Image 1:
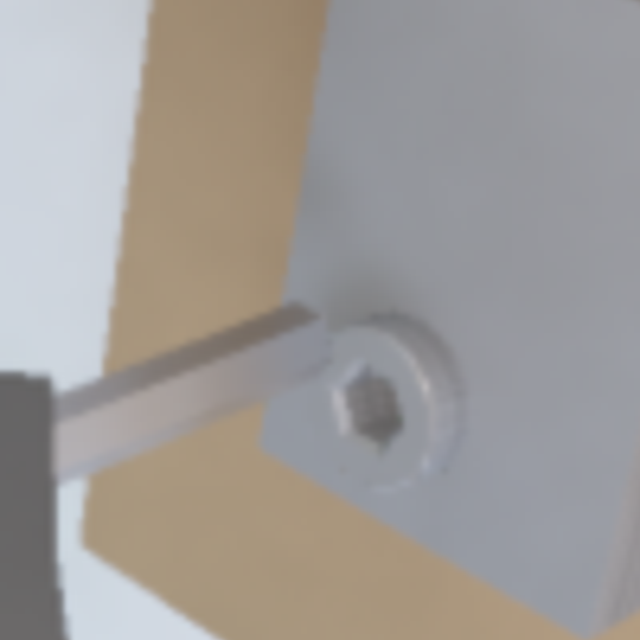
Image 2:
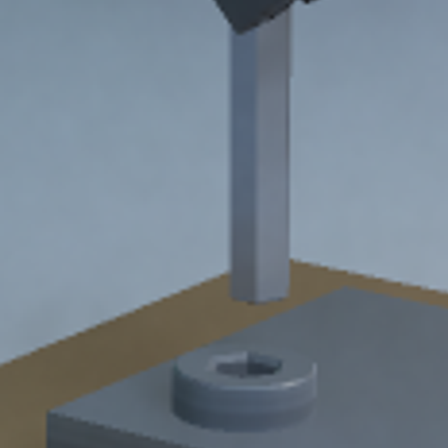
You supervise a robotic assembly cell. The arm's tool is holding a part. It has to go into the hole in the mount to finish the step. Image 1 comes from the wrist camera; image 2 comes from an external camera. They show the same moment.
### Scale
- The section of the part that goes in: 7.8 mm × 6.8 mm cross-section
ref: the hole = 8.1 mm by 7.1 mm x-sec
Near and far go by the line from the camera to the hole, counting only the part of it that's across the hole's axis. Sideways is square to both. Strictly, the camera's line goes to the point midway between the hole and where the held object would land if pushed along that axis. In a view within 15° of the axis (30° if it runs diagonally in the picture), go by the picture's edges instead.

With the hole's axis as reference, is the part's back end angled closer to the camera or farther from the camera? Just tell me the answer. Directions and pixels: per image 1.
farther
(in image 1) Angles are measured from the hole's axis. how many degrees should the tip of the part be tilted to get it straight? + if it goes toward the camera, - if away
-2°
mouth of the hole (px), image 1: [367, 408]
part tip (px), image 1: [309, 338]
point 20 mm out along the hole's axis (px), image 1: [223, 464]
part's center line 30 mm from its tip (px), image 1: [73, 434]
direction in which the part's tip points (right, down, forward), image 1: [0.76, -0.14, 0.63]
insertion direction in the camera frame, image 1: [0.76, -0.09, 0.65]
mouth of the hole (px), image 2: [244, 364]
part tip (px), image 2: [259, 294]
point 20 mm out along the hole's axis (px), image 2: [251, 206]
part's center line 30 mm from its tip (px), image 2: [260, 59]
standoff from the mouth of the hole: 6 mm
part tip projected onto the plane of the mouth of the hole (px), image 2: [257, 342]
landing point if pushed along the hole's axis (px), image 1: [352, 323]
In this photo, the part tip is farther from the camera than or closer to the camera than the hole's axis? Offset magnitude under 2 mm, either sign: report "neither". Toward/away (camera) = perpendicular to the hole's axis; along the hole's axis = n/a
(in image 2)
farther
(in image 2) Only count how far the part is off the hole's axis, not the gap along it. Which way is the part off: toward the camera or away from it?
Away from the camera, 9 mm.
